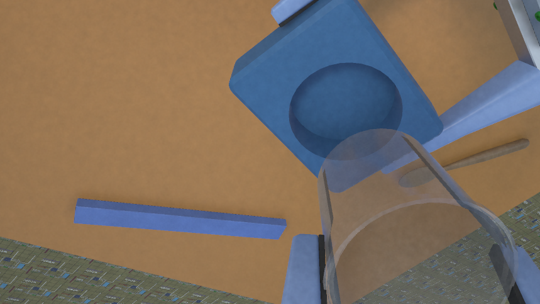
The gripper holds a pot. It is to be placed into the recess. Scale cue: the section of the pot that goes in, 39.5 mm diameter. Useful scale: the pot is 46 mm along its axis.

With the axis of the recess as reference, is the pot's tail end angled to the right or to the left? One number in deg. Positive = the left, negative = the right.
-6
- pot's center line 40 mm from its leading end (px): (413, 264)
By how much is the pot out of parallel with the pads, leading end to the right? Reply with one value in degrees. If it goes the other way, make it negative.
-4
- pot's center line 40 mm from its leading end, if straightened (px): (399, 284)
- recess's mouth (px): (345, 115)
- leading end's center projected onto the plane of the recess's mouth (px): (355, 97)
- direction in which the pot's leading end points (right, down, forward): [-0.09, -0.38, 0.92]
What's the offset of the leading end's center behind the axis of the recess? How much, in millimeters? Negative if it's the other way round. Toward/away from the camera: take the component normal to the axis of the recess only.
-8
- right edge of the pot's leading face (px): (432, 168)
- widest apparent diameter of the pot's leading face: 118 px
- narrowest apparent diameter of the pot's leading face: 100 px
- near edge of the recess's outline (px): (334, 64)
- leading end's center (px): (375, 182)
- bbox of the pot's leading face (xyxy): [317, 128, 432, 231]
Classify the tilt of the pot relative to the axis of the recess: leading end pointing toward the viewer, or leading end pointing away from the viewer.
away
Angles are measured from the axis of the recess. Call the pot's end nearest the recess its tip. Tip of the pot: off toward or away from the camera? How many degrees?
Away, 8°
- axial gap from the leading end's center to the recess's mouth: 59 mm
